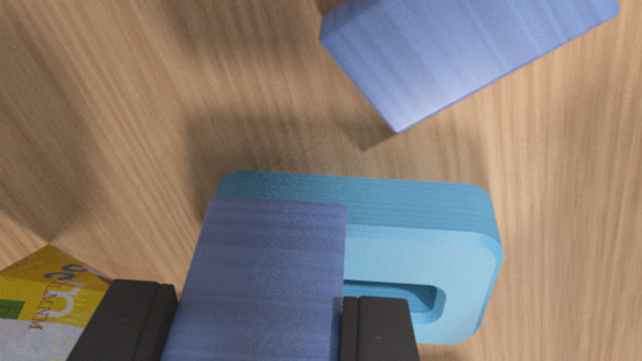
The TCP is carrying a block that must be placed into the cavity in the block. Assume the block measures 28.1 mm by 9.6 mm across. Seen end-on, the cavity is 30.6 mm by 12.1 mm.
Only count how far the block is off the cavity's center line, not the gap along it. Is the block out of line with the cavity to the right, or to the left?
left
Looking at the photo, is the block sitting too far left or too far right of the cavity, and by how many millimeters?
Too far left, 23.1 mm
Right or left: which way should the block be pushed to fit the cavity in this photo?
It should be pushed to the right.
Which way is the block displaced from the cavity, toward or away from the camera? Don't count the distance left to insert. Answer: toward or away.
toward
